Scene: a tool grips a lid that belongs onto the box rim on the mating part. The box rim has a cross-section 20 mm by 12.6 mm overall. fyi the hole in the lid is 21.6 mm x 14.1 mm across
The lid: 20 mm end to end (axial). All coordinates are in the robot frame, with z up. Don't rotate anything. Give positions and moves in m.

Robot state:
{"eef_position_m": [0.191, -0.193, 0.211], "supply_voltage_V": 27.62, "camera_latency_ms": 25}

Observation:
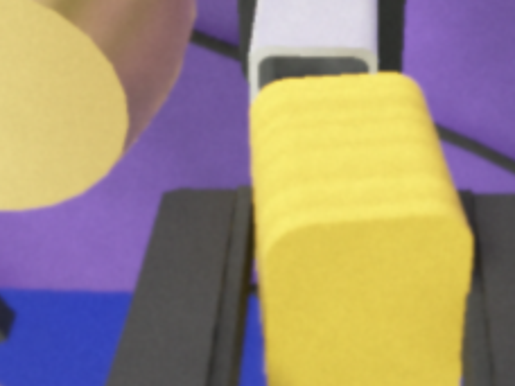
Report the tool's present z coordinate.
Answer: 0.211
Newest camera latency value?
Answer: 25 ms
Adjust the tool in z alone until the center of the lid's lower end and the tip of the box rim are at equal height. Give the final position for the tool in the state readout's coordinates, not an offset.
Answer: [0.191, -0.193, 0.203]
